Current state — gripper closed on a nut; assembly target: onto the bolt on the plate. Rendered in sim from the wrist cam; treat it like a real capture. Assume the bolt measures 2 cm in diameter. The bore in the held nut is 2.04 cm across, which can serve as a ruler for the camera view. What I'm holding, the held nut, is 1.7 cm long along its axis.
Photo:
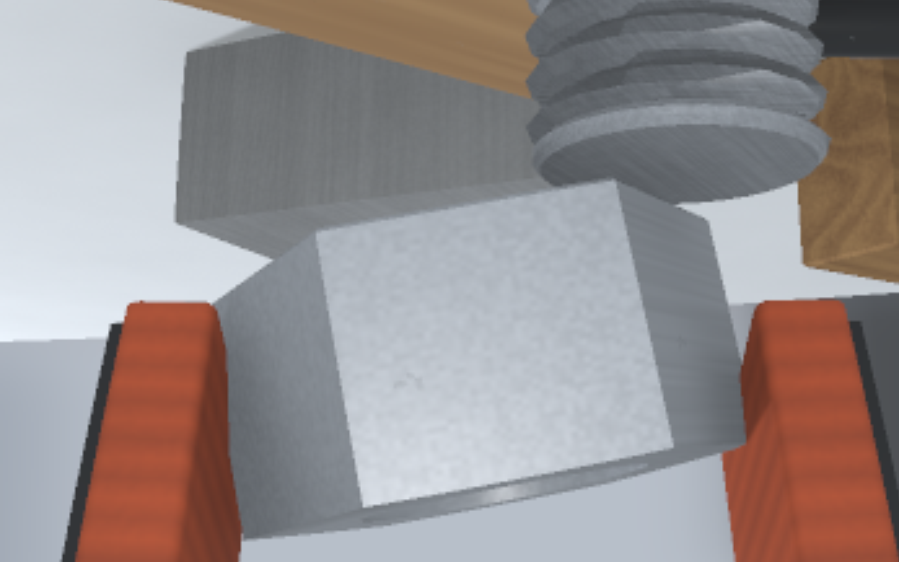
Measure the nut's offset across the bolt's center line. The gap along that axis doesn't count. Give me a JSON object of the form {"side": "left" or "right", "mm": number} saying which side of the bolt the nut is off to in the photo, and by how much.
{"side": "left", "mm": 15.1}
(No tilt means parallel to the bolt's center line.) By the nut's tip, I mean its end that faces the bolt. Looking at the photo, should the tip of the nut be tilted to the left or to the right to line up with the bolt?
To the right.
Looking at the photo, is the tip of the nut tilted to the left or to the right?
To the left.
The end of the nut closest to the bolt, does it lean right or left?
It leans left.
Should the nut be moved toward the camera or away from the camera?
toward the camera
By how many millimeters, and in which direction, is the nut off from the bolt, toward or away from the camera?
10.7 mm away from the camera
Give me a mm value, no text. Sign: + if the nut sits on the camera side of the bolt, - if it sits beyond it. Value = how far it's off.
-10.7
